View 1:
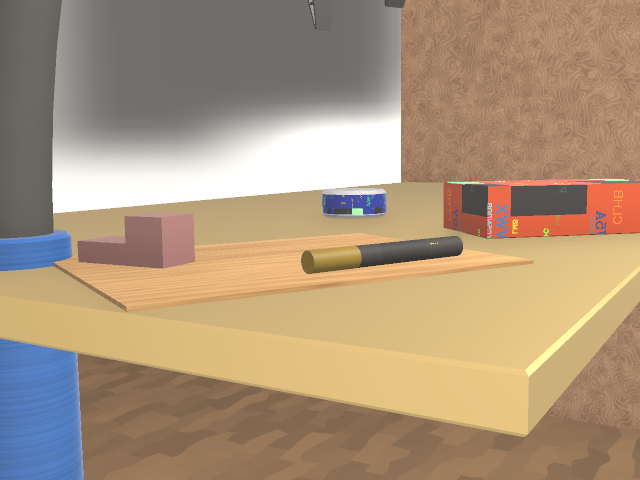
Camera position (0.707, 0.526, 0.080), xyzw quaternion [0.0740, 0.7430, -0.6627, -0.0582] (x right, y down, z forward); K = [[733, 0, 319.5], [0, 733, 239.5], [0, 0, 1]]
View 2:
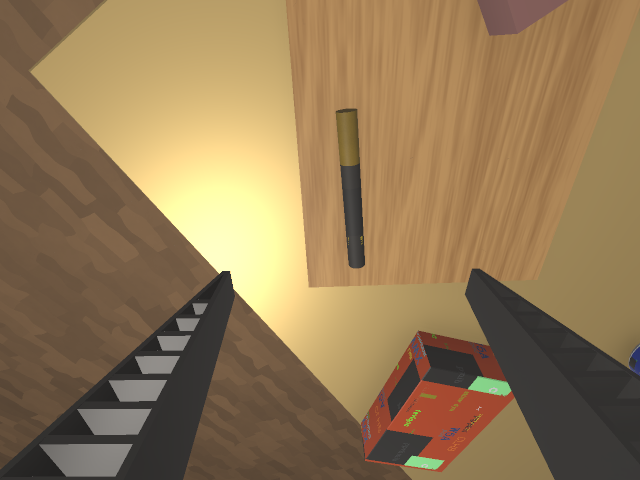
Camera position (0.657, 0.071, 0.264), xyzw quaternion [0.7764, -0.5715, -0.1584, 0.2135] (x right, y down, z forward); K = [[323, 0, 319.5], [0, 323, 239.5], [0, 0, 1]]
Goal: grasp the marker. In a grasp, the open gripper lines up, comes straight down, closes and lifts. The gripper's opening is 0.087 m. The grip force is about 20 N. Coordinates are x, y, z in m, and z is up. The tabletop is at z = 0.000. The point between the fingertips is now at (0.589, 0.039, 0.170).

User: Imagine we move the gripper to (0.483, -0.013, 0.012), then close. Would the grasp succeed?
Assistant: No.

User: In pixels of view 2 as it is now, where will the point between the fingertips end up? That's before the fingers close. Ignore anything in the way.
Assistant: (349, 275)

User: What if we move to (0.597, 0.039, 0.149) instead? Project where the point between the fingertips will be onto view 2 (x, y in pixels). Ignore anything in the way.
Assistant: (353, 235)

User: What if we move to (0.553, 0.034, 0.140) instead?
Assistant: (328, 301)

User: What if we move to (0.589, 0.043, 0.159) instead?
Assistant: (338, 263)

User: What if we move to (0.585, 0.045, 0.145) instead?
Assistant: (328, 250)

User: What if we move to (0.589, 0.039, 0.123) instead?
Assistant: (342, 223)

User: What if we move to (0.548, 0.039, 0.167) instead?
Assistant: (317, 348)

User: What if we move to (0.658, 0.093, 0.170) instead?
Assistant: (236, 10)

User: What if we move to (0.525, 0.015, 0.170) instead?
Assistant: (351, 395)
